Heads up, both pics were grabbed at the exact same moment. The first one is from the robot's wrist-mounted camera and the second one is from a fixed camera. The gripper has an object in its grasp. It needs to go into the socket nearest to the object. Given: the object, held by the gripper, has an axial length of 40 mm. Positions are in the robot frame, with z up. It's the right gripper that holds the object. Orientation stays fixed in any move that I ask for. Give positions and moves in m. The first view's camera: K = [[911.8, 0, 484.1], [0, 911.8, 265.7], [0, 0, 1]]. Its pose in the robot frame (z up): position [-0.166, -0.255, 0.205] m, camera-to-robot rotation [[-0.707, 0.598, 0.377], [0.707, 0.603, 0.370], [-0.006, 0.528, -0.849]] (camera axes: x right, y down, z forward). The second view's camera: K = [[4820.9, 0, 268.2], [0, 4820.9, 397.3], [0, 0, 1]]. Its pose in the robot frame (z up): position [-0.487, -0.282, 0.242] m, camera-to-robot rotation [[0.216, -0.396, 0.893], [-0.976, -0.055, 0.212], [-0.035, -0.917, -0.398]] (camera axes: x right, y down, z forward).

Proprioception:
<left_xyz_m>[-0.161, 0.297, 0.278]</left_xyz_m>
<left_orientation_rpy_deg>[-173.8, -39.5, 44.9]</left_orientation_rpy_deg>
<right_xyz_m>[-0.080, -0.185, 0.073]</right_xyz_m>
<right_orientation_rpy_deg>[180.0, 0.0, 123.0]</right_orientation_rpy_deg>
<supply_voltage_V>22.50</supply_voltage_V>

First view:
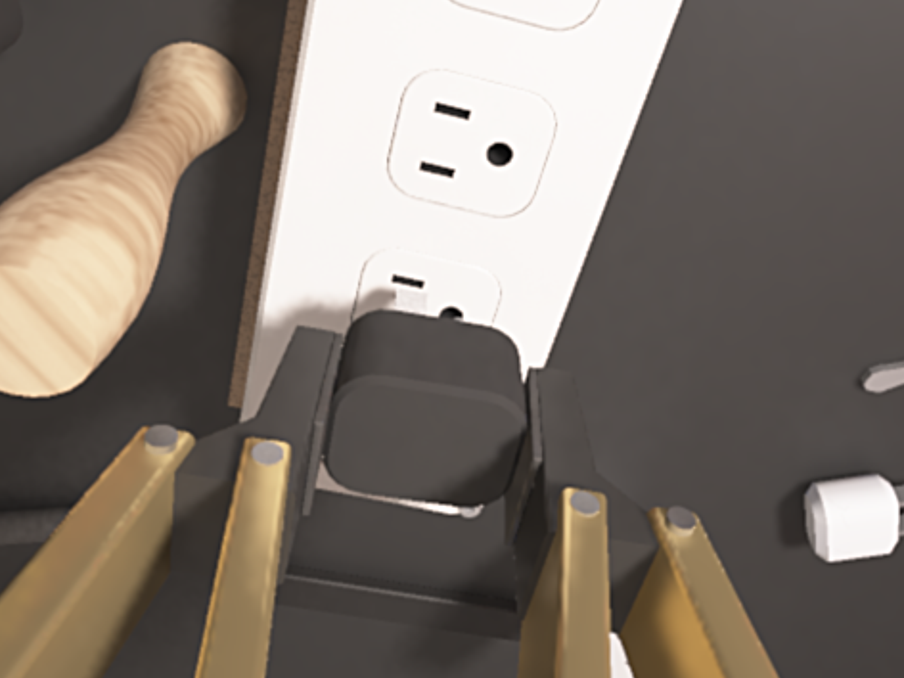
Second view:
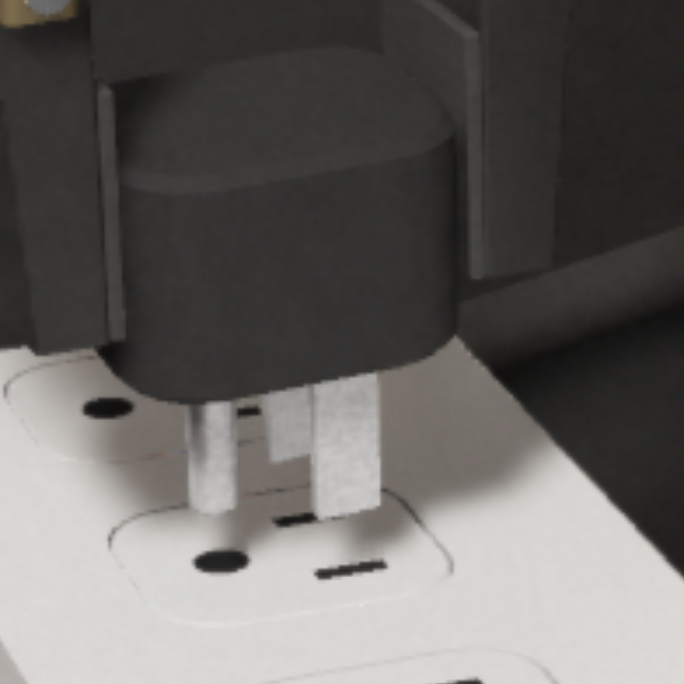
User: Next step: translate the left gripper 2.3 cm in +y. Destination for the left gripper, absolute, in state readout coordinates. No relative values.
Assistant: [-0.161, 0.320, 0.278]
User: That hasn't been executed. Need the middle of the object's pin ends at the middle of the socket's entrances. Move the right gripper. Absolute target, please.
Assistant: [-0.077, -0.185, 0.066]
